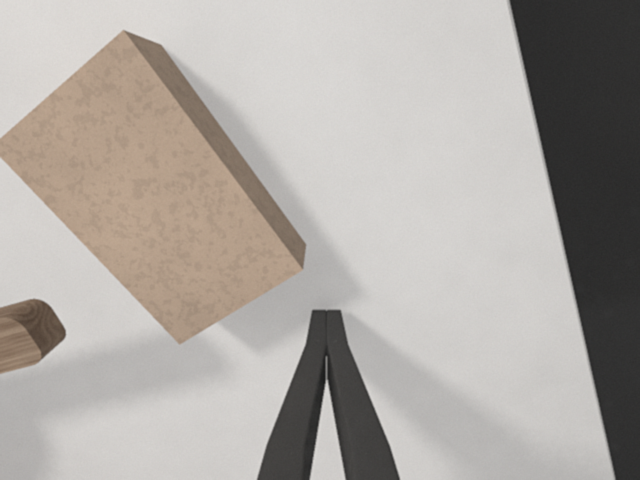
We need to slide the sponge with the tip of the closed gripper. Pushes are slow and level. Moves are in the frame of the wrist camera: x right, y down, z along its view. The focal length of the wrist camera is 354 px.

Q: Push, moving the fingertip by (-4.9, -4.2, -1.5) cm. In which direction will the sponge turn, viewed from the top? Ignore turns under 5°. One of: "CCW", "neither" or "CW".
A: neither

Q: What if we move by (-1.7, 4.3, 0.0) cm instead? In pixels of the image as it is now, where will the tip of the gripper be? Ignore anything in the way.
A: (294, 407)

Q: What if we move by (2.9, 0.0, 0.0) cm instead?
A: (381, 326)

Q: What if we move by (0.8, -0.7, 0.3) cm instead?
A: (341, 312)
